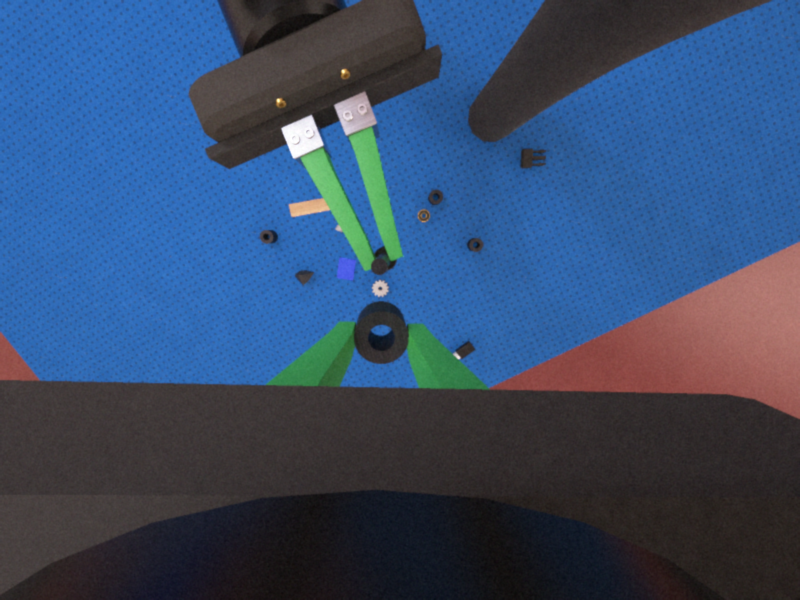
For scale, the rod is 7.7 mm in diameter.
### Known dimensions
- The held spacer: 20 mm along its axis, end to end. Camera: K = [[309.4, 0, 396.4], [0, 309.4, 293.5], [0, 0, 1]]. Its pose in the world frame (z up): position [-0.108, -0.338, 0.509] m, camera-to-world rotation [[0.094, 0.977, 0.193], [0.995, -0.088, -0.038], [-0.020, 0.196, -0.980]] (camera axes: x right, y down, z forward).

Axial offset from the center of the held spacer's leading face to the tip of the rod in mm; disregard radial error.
Can't tell exactly from nearly end-on: roughly 0 to 11 mm. A look from the side would help.
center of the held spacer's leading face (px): [381, 324]
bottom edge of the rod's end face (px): [379, 275]
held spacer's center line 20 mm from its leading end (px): [381, 338]
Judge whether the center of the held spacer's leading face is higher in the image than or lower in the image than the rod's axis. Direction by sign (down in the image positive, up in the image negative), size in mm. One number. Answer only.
27.0
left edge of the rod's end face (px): [370, 266]
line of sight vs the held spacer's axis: 16°
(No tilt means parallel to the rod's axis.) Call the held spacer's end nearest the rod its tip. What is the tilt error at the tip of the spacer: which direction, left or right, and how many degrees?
Left, 5°
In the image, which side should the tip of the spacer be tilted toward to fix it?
Right
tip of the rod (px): [379, 266]
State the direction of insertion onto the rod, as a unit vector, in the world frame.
[0.01, 0.00, -1.00]
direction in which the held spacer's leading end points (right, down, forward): [-0.06, -0.19, 0.98]
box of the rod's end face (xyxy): [370, 258, 387, 275]
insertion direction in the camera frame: [0.02, -0.19, 0.98]
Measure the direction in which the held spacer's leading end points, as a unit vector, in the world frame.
[0.00, -0.08, -1.00]
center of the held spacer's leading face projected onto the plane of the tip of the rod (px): [381, 323]
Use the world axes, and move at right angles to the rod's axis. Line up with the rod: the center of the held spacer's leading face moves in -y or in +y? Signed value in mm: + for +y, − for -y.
1.9
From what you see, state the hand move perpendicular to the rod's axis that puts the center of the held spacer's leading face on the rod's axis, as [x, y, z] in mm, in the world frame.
[-26.9, 1.9, -0.2]
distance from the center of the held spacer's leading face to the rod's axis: 27.0 mm
